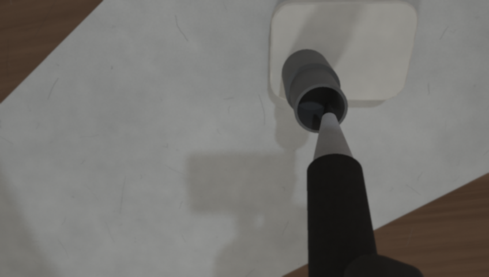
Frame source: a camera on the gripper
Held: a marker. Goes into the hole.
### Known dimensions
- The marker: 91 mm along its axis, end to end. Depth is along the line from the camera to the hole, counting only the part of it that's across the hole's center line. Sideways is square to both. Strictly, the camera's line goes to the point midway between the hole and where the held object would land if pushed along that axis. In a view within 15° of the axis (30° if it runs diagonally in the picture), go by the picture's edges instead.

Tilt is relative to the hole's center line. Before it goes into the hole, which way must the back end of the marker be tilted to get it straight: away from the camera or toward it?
The back end must be tilted 12° toward the camera.

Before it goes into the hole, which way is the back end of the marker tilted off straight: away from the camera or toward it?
The back end is tilted 12° away from the camera.

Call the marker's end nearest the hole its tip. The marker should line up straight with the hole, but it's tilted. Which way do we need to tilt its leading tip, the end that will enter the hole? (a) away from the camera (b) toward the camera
a

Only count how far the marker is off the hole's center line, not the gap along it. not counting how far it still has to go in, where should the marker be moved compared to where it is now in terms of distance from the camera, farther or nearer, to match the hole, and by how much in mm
farther, 2 mm

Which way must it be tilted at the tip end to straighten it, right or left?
left

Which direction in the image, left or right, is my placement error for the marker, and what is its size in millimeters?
Right, 3 mm

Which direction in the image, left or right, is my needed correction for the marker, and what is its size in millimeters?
Left, 3 mm
